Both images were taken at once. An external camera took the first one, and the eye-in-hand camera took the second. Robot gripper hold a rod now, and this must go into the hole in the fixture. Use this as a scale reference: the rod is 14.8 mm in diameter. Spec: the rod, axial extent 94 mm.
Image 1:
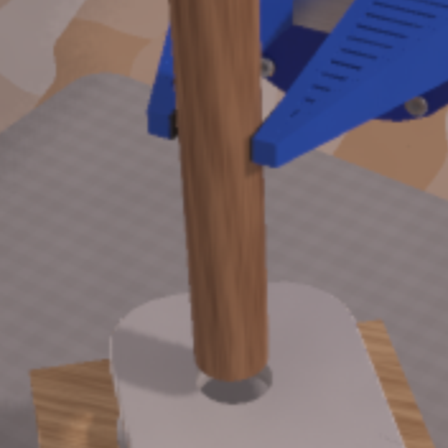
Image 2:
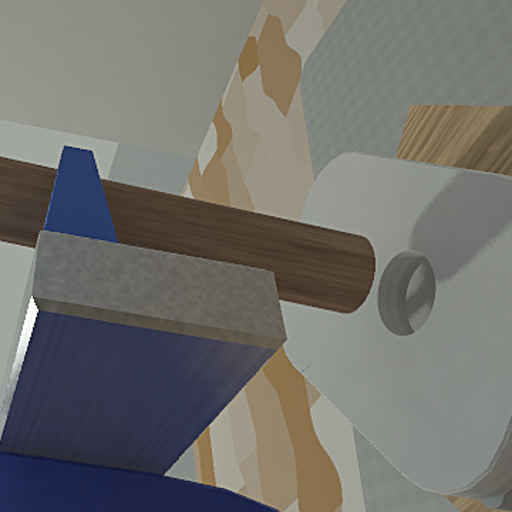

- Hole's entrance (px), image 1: [234, 377]
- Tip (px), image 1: [231, 355]
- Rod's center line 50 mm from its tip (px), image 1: [221, 149]
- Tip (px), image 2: [350, 274]
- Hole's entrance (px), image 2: [404, 292]
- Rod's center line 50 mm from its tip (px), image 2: [87, 217]
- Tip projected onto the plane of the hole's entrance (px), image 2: [396, 282]
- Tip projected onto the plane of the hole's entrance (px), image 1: [232, 388]

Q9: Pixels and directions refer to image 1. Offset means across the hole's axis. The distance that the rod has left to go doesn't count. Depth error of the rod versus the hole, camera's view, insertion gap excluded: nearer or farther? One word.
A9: nearer

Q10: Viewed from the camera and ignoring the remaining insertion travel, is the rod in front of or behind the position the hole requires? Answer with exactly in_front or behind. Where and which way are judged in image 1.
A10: in_front

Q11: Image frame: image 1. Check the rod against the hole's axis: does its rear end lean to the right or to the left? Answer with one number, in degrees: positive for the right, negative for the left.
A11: -1

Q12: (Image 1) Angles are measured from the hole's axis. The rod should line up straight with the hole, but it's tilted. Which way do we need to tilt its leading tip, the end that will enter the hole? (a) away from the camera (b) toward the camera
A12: b

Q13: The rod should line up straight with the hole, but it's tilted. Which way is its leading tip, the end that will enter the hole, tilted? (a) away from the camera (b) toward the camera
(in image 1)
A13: a

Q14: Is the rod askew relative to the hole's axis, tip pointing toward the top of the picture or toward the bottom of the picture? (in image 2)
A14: Down

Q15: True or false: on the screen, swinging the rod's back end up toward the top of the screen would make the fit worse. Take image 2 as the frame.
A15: True
